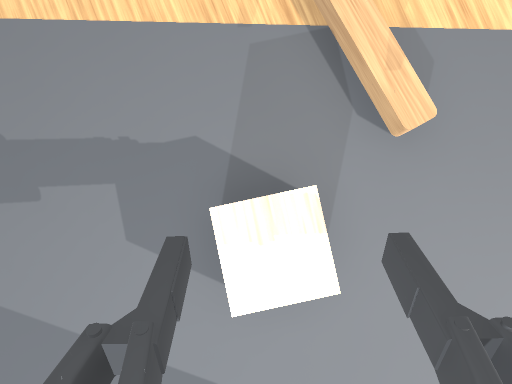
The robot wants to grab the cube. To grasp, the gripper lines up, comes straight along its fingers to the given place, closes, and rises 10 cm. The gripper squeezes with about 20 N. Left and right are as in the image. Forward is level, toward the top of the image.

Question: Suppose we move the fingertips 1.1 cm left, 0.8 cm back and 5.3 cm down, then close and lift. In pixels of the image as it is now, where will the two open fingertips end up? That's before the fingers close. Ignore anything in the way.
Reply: [189, 253] and [334, 250]

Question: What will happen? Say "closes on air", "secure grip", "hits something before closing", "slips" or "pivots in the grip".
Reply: secure grip

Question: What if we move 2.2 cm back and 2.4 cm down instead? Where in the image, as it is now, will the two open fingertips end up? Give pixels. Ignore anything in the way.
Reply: [198, 287] and [368, 284]

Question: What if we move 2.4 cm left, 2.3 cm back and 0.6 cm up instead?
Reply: [131, 306] and [335, 303]

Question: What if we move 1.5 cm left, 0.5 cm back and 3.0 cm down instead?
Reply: [173, 252] and [336, 250]

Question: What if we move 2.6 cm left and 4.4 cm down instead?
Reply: [160, 241] and [311, 239]
